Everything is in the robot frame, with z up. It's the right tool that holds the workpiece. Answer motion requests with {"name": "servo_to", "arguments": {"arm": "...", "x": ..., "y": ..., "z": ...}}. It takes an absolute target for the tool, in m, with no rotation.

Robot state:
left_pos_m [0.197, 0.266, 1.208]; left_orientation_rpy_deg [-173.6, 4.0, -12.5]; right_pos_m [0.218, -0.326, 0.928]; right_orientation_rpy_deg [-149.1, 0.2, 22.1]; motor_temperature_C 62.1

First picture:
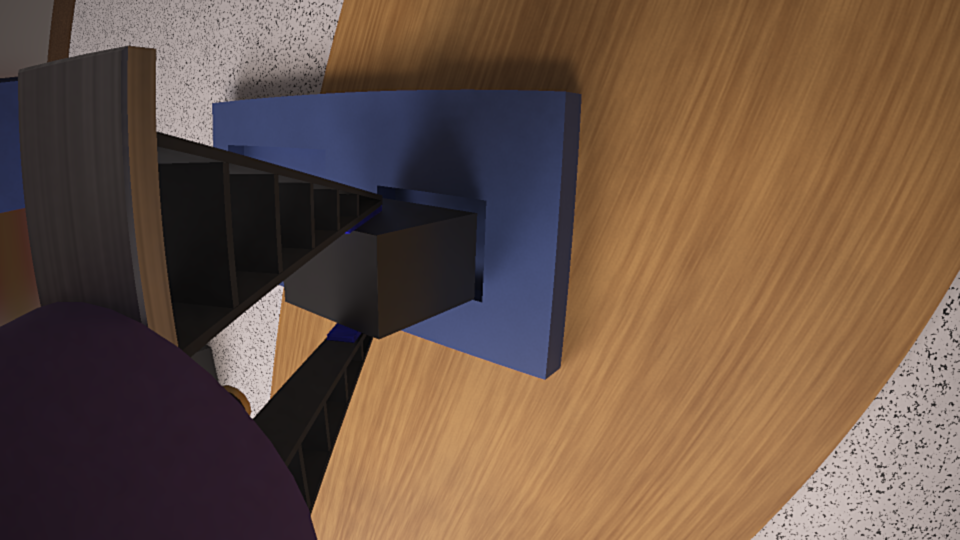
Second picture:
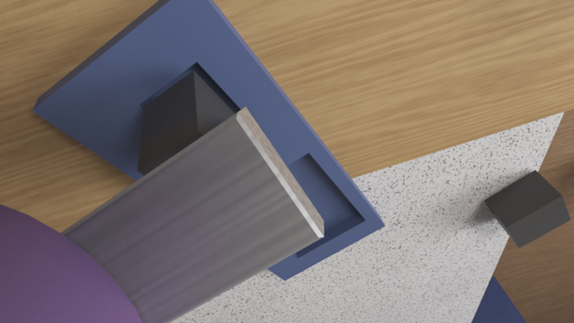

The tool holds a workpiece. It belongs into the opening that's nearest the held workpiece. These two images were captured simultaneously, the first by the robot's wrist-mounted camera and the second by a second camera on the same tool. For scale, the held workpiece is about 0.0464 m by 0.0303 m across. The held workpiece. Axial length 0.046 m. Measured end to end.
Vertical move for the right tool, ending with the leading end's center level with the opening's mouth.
{"name": "servo_to", "arguments": {"arm": "right", "x": 0.218, "y": -0.326, "z": 0.923}}
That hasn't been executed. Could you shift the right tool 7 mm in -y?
{"name": "servo_to", "arguments": {"arm": "right", "x": 0.218, "y": -0.333, "z": 0.928}}
